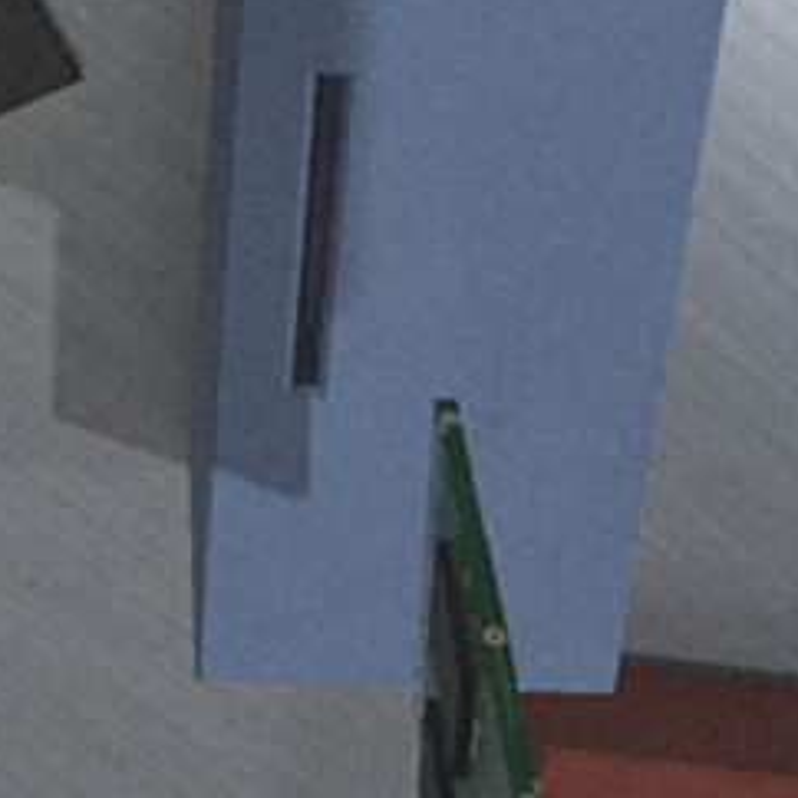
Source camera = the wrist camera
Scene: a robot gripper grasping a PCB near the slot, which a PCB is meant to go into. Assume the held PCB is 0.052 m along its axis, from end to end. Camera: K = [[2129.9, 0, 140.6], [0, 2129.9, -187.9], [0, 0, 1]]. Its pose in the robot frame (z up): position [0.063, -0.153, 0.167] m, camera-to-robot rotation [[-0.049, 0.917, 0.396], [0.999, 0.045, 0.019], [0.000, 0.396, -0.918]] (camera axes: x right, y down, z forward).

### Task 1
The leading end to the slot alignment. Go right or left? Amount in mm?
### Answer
left, 5.1 mm

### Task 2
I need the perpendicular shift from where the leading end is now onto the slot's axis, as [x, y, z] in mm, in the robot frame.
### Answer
[-15.0, -8.5, 0.0]

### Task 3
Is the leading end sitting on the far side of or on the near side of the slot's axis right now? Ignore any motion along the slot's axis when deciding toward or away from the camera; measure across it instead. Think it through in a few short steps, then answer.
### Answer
Leading end at [434, 554], slot at [317, 240]
Gap along the axis ≈ 17.5 mm
Pushed straight in, it lands at [406, 399]
Its miss has a component of 170.2 px to the far side
Scale that way ≈ 10.34 px/mm
Offset = 170.2 / 10.34 = 16.5 mm
Final answer: far side

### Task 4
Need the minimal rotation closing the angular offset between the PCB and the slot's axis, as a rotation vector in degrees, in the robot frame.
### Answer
[0, 0, 0]

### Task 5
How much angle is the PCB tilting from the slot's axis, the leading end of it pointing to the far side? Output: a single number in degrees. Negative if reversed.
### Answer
0

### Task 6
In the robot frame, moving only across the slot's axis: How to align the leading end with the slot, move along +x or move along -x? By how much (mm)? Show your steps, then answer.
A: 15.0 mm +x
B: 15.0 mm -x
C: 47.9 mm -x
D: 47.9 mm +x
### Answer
Move right ≈ -5.1 mm, along [-0.22, 0.98, 0.00]
Move to the far side ≈ -16.5 mm, along [0.98, 0.22, 0.00]
x: -5.1 × -0.22 + -16.5 × 0.98 = -15.0 mm
Final answer: B

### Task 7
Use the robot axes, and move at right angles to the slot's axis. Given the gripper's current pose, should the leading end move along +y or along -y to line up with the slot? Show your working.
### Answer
Move right ≈ -5.1 mm, along [-0.22, 0.98, 0.00]
Move to the far side ≈ -16.5 mm, along [0.98, 0.22, 0.00]
y: -5.1 × 0.98 + -16.5 × 0.22 = -8.6 mm
Final answer: -y

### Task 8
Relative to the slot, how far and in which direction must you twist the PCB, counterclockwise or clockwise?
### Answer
Twist it 2° clockwise.

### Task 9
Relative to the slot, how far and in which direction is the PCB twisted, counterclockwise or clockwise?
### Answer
It's twisted 2° counterclockwise.
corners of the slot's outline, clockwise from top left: [316, 77], [345, 78], [318, 391], [291, 390]
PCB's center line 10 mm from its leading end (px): [452, 658]
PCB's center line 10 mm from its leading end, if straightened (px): [452, 658]
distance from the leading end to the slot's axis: 17.2 mm
